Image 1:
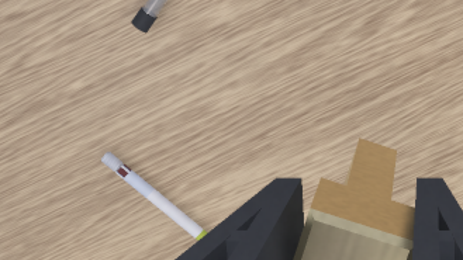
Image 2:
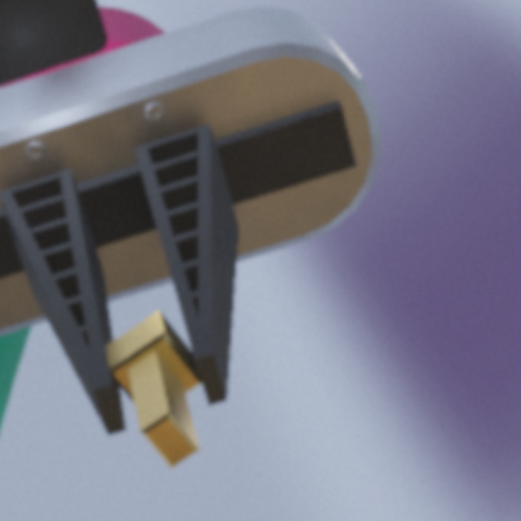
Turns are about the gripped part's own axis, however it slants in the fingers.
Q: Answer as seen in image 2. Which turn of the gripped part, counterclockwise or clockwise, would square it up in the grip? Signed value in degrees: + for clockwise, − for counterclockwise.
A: 19
